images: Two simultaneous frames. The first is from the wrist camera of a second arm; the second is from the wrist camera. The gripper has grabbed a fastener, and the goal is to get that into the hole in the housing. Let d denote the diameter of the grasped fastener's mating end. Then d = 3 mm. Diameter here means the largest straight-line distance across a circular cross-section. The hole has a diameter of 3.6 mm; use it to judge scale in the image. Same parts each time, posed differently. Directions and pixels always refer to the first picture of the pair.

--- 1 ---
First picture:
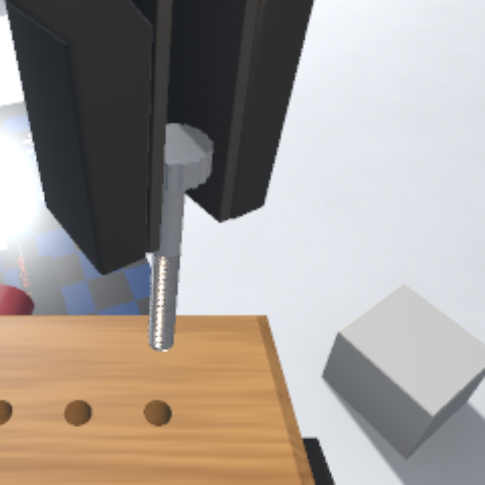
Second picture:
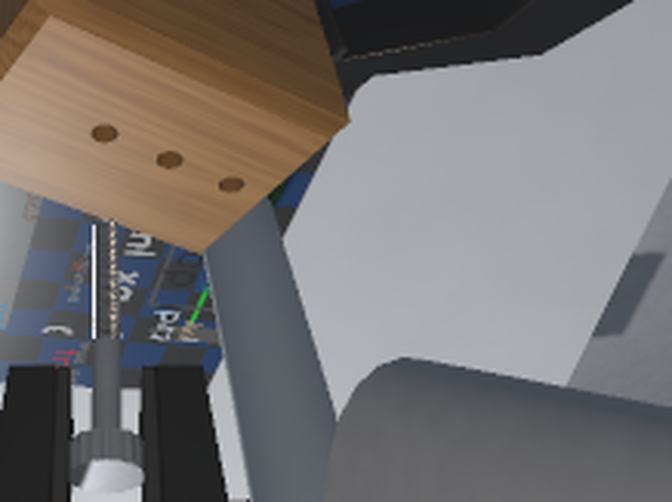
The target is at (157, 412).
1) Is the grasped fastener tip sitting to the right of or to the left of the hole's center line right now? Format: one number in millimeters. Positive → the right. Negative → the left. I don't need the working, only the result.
-0.1

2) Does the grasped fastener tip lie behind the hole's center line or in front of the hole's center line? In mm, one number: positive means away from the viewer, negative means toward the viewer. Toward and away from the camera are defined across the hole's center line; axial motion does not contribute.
0.0

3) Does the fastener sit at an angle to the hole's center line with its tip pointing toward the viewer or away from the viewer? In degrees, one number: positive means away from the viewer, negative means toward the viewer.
0
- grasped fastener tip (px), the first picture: (160, 341)
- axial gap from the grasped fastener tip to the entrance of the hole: 13.7 mm

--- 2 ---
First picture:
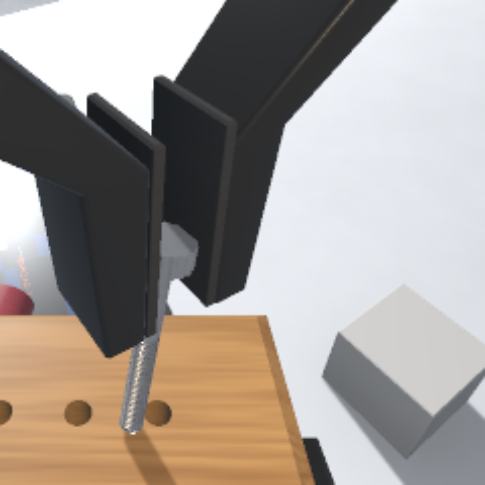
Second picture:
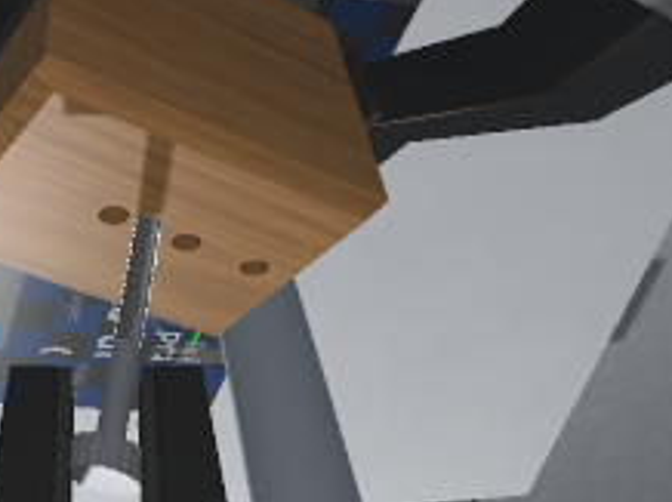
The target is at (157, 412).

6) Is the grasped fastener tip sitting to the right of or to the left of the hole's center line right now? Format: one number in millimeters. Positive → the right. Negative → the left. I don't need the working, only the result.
-3.3

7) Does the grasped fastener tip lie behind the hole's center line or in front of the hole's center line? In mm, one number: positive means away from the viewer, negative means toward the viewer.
-2.3

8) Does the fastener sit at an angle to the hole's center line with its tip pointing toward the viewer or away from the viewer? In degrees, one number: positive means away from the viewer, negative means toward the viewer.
-10
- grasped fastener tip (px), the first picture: (131, 424)
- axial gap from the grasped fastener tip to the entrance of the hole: 0.8 mm

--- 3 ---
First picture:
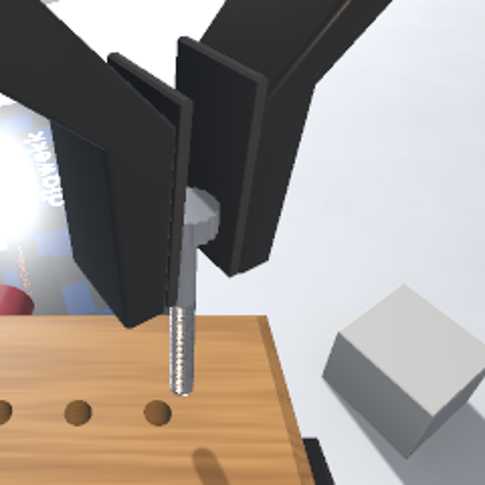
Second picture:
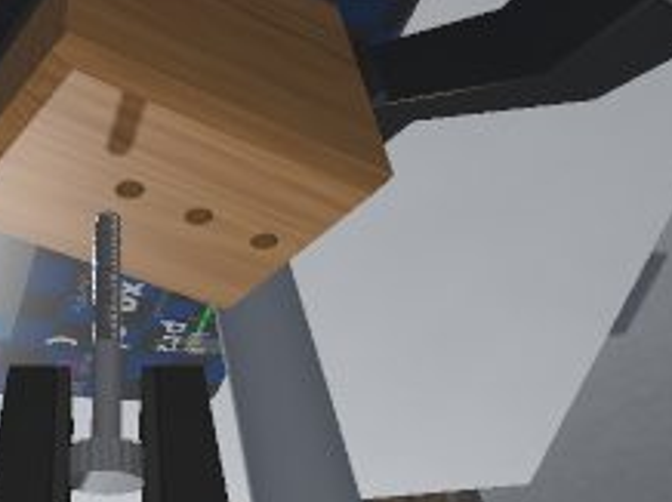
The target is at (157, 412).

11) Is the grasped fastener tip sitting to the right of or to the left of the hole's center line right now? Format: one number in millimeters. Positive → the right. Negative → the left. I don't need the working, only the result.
2.7

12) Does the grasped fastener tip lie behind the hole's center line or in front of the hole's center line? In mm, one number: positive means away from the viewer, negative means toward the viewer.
0.8

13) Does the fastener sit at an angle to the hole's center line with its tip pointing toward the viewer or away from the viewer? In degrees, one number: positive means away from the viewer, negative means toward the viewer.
-5
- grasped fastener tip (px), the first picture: (181, 386)
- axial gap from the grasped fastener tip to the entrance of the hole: 4.7 mm

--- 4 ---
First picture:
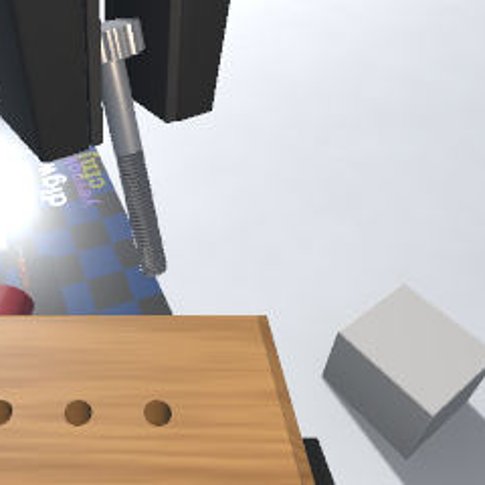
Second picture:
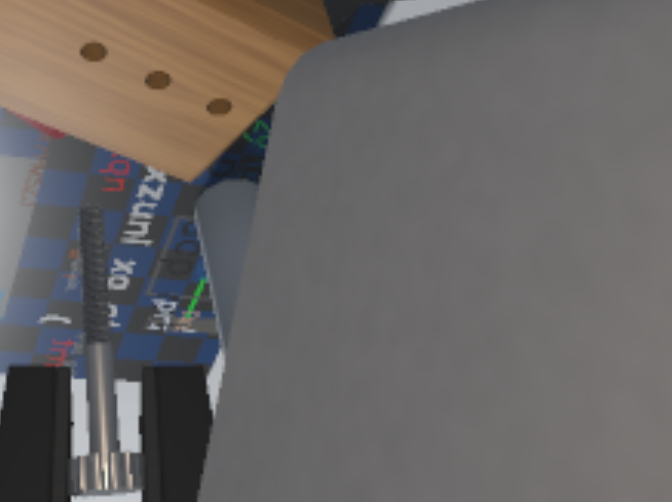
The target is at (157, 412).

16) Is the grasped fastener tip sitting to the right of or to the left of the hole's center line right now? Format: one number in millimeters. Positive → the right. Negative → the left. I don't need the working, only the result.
-1.3

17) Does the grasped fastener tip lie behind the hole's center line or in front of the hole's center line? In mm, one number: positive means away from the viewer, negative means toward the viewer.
2.0

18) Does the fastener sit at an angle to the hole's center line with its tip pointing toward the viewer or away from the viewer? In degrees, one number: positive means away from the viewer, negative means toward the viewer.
-11
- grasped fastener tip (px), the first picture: (154, 269)
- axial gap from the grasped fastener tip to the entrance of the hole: 22.8 mm
